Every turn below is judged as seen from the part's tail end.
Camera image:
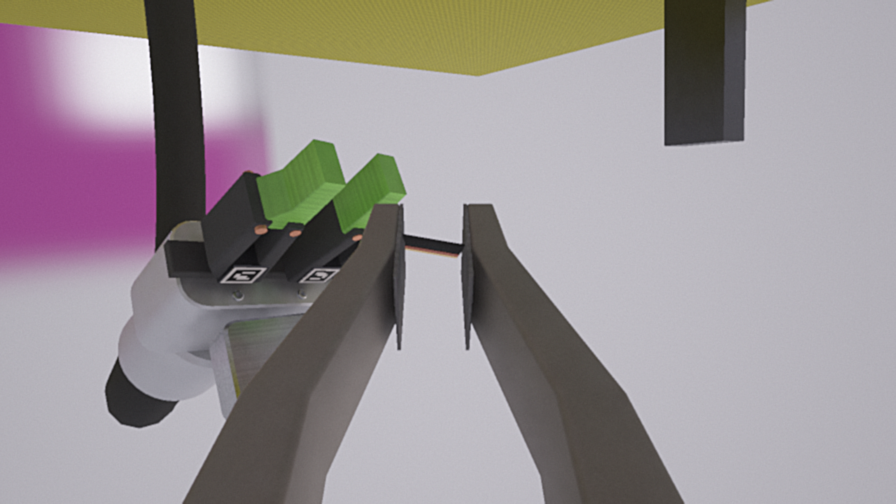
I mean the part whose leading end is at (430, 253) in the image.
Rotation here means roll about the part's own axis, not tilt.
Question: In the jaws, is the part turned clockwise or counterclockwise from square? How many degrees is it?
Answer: clockwise, 10°
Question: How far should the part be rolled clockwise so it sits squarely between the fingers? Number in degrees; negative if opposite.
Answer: -10
